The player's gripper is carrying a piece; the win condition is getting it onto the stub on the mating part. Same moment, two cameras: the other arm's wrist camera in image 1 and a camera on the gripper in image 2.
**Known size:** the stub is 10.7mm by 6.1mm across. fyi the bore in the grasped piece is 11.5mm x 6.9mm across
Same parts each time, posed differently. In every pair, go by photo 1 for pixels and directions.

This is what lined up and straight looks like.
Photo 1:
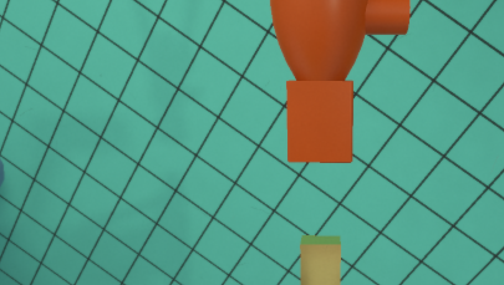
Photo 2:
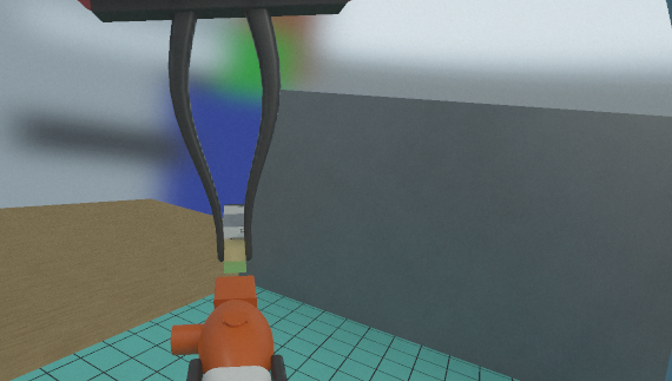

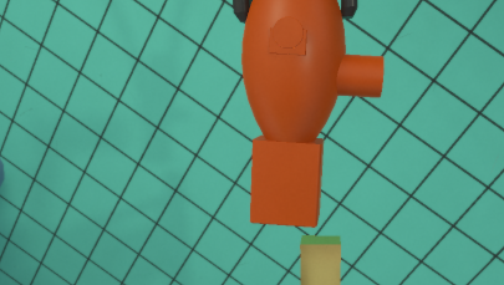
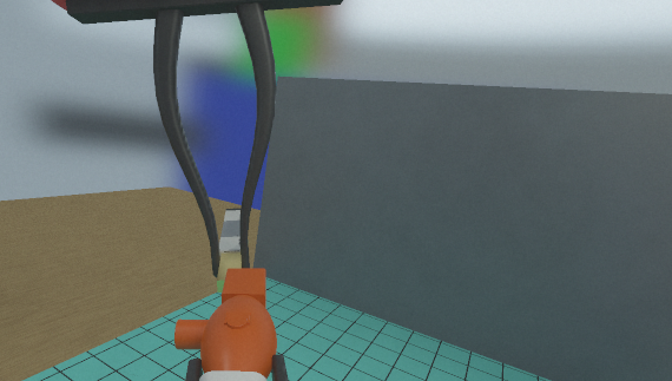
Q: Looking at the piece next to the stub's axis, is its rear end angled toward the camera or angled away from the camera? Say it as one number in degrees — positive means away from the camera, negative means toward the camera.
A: 2
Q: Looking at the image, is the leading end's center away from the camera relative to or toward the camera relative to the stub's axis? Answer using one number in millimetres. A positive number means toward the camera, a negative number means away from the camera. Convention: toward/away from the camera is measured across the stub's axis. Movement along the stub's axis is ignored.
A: 6.2
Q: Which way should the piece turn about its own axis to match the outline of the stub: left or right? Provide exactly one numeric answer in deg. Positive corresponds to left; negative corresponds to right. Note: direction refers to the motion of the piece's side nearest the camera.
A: -2
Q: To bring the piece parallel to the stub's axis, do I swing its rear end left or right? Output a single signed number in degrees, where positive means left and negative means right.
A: 3
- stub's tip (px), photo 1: x=320, y=240
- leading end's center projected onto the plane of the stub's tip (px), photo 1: x=286, y=250

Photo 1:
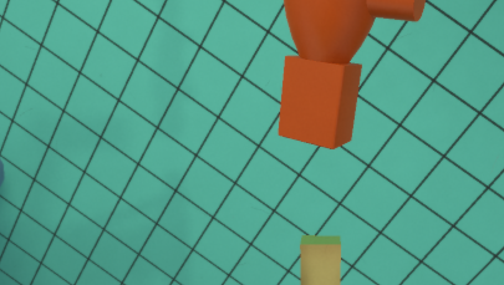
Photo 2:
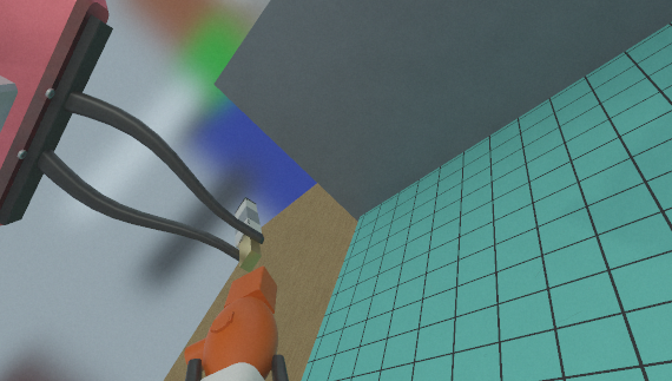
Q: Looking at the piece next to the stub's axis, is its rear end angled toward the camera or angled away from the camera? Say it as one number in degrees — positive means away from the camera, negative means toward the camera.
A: -6
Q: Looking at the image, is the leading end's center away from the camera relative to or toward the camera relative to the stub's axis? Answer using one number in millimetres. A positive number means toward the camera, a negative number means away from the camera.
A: 0.0
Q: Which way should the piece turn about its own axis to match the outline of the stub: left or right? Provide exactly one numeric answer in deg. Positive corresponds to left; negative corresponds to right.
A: -25
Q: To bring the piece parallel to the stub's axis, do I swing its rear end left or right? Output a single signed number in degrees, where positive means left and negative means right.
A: 7
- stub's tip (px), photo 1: x=320, y=240
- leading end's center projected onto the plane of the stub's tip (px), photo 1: x=315, y=240
